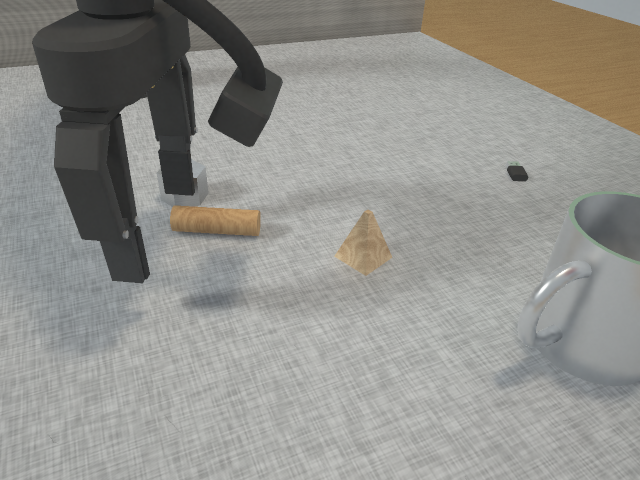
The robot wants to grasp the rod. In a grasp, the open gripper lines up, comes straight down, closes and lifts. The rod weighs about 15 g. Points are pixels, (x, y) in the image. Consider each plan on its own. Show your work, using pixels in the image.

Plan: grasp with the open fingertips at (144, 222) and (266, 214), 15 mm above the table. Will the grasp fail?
Way in: clear.
The fingers overlap it by 7 mm from their tips.
Width at the pads: 72 mm
Once gripped, the pads press on it about 5° from head-on.
Weight: about 15 g
Center of mass: (216, 220), 2 mm horizontally from the middle of where it's gripped
The pads can hold that.
Answer: No.

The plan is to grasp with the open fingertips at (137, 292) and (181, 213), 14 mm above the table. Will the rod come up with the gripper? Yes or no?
Way in: a finger hits the rod at (193, 207).
Answer: No
